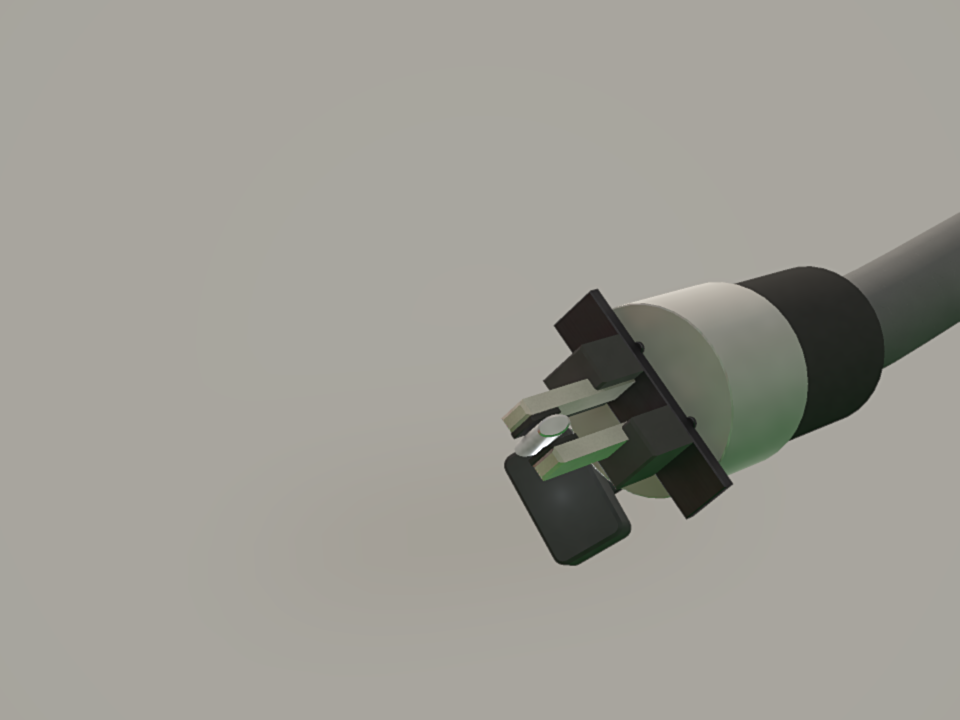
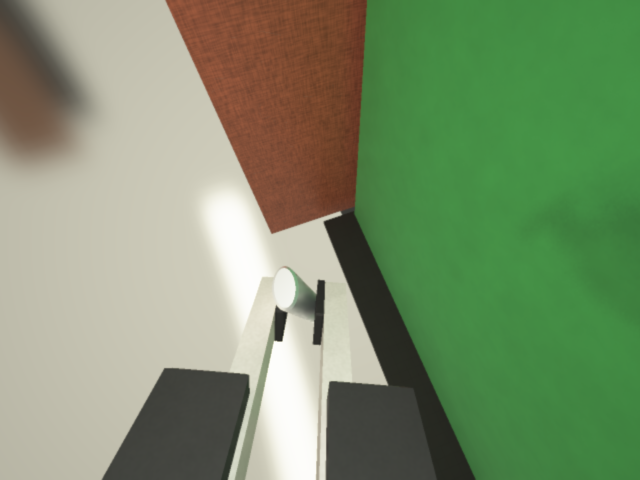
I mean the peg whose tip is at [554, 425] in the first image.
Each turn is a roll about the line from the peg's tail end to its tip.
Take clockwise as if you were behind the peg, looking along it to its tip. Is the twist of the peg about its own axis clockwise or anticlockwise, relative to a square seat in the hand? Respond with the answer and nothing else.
Anticlockwise
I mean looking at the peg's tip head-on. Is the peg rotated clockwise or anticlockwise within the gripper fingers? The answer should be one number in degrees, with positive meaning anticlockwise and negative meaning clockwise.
-10.1
